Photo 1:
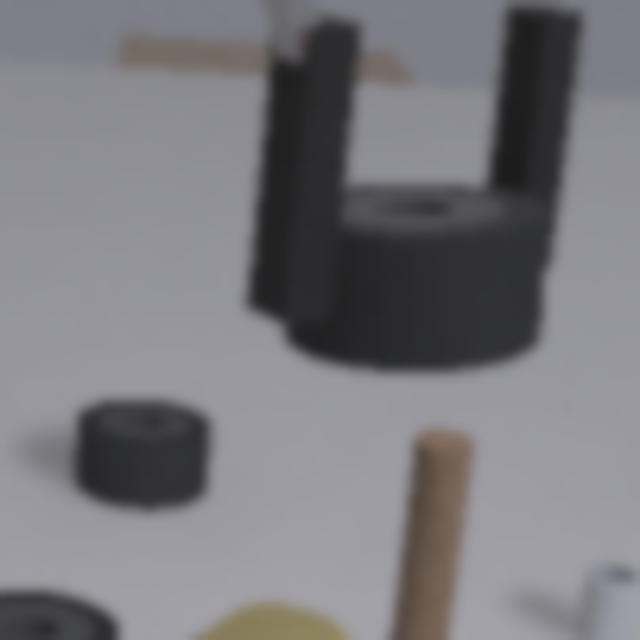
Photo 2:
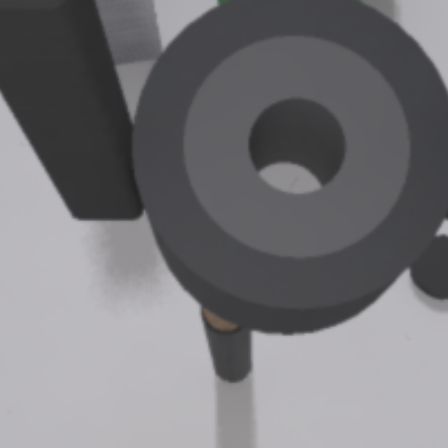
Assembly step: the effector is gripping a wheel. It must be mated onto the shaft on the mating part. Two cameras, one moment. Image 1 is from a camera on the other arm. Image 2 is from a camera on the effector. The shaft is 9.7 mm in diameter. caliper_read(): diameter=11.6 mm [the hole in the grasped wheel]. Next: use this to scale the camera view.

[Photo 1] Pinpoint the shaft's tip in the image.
(444, 439)
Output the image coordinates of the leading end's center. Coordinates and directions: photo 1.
(412, 338)
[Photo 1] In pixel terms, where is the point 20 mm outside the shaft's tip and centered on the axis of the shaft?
(458, 318)
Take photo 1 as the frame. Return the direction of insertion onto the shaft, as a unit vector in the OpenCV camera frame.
[-0.06, 0.98, 0.17]
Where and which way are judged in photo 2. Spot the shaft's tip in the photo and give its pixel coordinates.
(218, 248)
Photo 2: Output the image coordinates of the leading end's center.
(284, 202)
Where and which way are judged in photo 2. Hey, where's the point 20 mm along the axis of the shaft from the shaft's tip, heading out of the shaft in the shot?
(212, 198)
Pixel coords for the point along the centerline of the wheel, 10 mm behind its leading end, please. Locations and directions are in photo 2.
(290, 176)
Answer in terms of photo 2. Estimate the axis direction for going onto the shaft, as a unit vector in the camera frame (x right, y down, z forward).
[-0.01, 0.16, 0.99]
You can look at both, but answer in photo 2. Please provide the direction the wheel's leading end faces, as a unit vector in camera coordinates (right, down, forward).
[-0.04, 0.08, 1.00]
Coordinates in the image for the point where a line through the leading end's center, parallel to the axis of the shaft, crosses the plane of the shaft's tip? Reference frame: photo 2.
(280, 247)
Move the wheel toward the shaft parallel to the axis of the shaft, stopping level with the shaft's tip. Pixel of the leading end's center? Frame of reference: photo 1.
(399, 453)
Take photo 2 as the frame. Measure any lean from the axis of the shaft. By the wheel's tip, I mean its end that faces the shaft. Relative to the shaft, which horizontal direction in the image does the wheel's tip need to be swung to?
Right
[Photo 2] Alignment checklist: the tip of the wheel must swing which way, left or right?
right
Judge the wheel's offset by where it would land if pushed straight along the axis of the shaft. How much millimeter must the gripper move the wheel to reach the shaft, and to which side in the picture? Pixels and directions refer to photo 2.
10.5 mm to the left
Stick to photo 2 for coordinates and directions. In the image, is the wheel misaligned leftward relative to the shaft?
No
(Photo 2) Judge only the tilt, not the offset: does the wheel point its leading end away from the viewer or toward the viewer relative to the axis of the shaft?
away
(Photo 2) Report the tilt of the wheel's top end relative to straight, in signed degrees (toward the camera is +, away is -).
+5°
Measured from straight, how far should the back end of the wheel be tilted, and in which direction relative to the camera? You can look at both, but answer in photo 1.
2°, toward the camera
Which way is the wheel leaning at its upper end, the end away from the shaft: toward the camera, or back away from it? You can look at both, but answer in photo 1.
Back away from it
